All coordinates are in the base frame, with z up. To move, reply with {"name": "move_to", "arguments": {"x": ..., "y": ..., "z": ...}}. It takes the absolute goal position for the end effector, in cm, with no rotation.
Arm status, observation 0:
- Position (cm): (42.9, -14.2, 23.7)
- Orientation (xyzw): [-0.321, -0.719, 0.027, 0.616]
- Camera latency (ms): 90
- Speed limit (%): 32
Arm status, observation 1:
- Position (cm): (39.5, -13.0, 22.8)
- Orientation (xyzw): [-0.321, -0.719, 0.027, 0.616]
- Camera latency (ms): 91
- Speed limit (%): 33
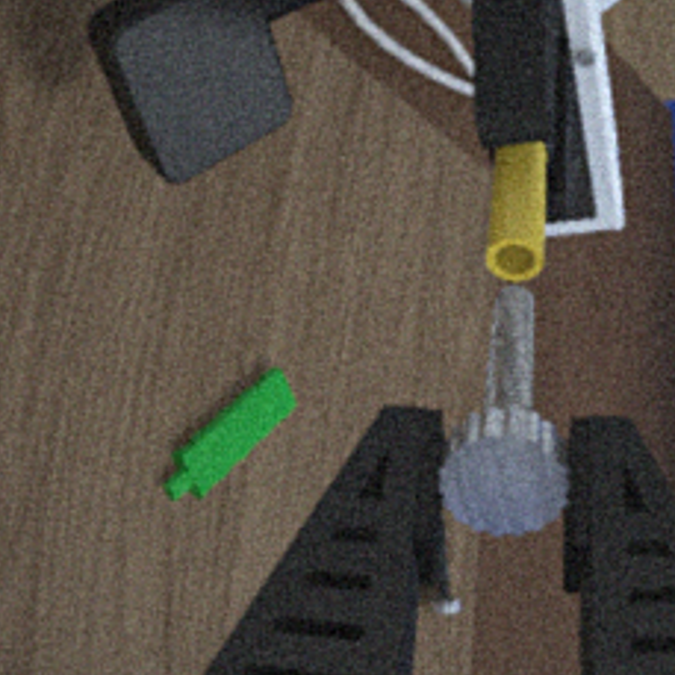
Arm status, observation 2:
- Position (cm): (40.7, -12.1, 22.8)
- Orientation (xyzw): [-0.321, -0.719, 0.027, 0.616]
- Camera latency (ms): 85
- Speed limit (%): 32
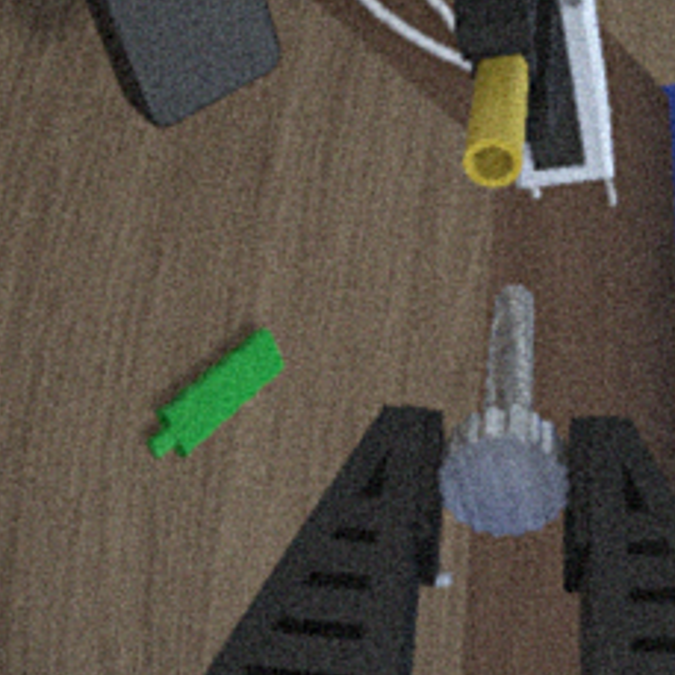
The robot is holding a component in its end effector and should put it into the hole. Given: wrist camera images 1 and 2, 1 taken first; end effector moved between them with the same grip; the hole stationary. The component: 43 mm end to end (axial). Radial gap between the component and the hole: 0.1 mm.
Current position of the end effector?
(40.7, -12.1, 22.8)
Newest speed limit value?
32%
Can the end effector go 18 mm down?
{"name": "move_to", "arguments": {"x": 40.7, "y": -12.1, "z": 21.0}}
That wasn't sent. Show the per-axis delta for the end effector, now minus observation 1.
(1.2, 0.9, 0.0)
